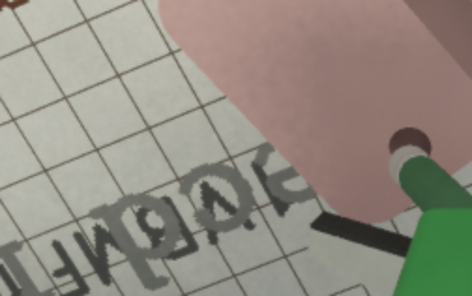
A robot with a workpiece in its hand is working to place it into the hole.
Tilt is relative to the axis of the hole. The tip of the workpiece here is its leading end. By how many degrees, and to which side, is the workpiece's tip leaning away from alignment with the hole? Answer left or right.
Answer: 13 degrees, left
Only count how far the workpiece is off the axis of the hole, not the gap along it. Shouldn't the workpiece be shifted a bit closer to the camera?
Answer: No
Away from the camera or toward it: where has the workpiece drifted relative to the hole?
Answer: Toward it
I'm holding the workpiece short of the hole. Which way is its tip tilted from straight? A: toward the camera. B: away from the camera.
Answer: B
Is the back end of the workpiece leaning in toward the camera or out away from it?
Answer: toward
